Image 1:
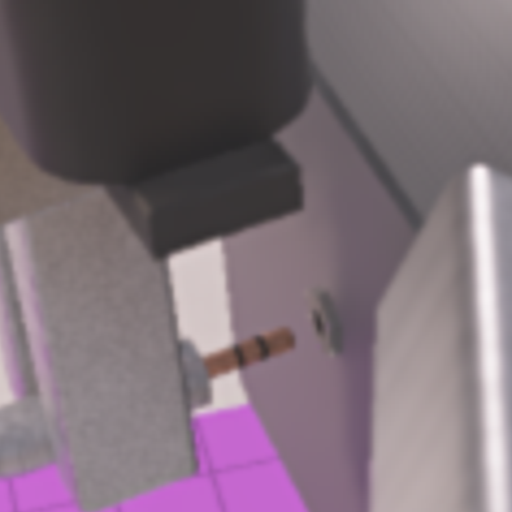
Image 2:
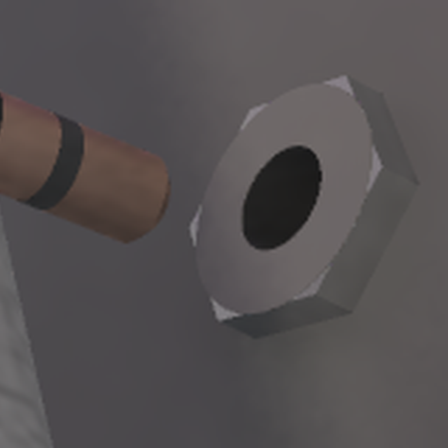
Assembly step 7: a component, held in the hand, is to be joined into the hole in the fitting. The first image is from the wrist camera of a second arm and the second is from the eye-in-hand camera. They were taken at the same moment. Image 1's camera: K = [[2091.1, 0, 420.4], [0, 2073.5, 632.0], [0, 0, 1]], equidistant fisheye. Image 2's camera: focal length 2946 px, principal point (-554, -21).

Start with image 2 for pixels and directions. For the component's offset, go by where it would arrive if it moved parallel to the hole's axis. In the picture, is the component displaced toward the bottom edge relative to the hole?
Yes
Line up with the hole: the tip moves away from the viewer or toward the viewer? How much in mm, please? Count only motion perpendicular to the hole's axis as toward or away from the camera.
0 mm
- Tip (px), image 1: (291, 336)
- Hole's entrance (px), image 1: (319, 323)
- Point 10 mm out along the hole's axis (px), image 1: (251, 342)
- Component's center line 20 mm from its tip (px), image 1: (157, 386)
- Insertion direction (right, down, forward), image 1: [0.92, -0.31, 0.23]
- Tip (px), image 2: (150, 203)
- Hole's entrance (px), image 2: (281, 198)
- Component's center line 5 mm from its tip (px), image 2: (37, 158)
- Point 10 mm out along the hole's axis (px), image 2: (74, 92)
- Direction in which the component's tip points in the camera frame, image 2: [0.89, 0.36, 0.27]
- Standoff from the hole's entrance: 5 mm
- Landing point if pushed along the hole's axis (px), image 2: (249, 252)
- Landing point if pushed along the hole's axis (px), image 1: (324, 327)
